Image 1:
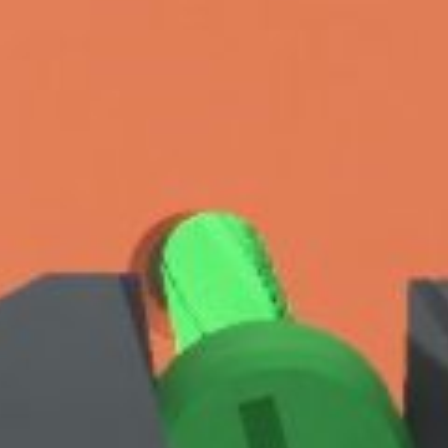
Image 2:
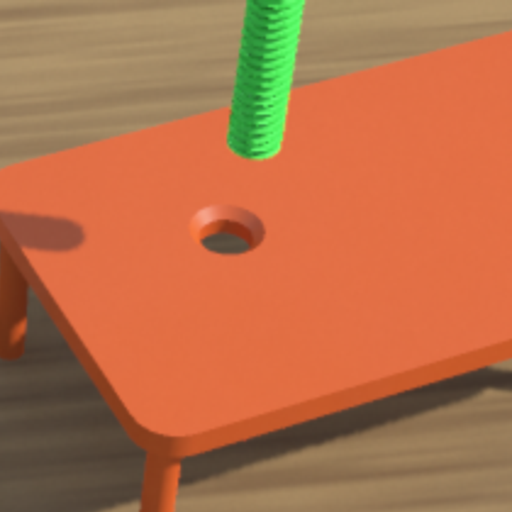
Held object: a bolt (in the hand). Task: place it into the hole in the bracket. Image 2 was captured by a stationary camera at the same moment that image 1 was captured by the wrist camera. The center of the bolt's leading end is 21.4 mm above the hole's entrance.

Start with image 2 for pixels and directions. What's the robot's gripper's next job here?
Move the bolt 2 mm left and 6 mm to the far side. Then guide it straight in.
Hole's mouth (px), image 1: [196, 278]
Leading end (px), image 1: [214, 262]
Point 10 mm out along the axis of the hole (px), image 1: [203, 306]
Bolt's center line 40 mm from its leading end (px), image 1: [256, 405]
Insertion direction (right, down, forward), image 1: [0.03, -0.18, 0.98]
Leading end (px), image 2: [253, 143]
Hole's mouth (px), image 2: [227, 229]
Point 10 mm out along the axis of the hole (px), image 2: [234, 178]
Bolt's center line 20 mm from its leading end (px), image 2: [270, 28]
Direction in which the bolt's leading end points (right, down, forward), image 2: [0.02, 0.65, 0.76]
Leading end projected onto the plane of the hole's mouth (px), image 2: [236, 256]
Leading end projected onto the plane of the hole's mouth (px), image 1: [198, 206]
